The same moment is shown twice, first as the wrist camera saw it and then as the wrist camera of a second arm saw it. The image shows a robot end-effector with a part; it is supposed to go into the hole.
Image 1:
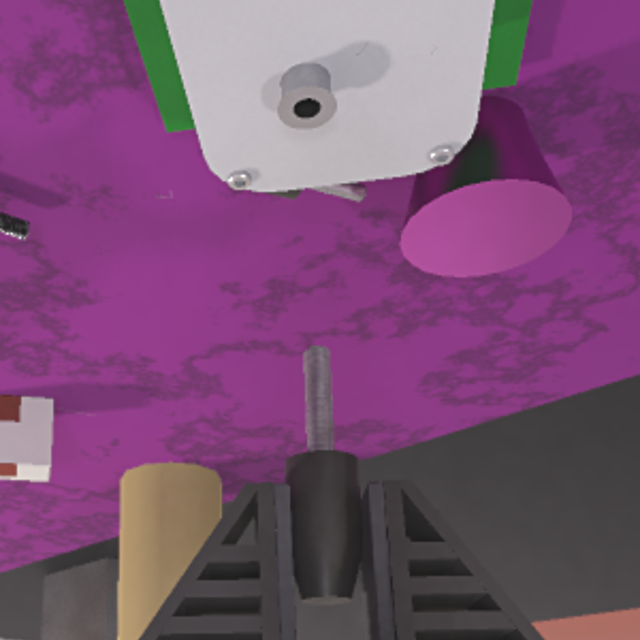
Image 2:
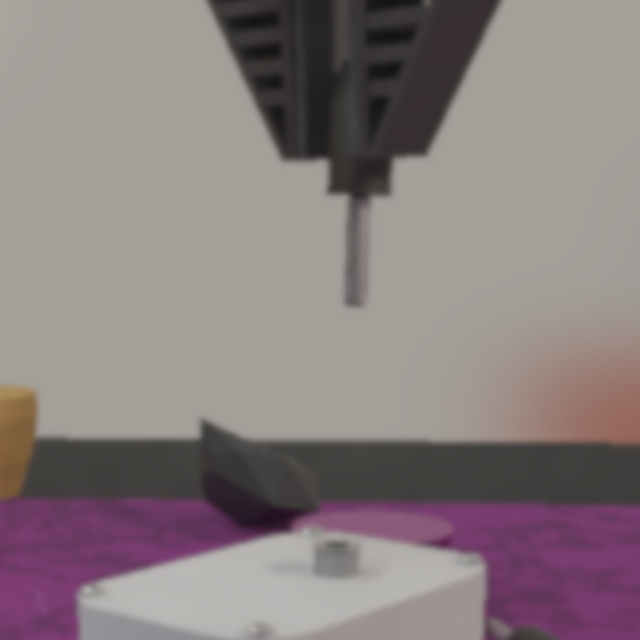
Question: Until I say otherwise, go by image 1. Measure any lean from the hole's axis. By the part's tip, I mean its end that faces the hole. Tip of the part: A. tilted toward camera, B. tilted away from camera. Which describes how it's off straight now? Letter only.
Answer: A
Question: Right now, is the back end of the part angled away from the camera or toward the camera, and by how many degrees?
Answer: Away from the camera, 2 degrees
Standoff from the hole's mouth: 41.0 mm
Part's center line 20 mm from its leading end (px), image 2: [359, 182]
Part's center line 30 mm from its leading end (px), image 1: [324, 541]
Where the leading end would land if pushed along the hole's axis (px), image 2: [351, 541]
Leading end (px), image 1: [316, 349]
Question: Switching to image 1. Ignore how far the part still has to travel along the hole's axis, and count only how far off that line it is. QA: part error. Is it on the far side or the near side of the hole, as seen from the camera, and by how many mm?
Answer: Far side, 3.8 mm
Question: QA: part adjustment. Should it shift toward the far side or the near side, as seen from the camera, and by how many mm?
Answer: Near side, 3.8 mm
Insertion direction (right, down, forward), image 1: [-0.01, -0.96, 0.29]
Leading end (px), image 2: [354, 306]
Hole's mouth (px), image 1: [307, 108]
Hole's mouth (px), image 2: [336, 544]
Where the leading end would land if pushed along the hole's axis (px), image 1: [306, 124]
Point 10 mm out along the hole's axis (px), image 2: [337, 489]
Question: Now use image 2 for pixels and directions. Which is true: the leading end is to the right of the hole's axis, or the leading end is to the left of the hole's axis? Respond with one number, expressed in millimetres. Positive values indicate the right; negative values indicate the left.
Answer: +2.6
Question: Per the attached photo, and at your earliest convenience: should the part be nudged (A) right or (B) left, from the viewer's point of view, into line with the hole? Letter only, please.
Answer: B
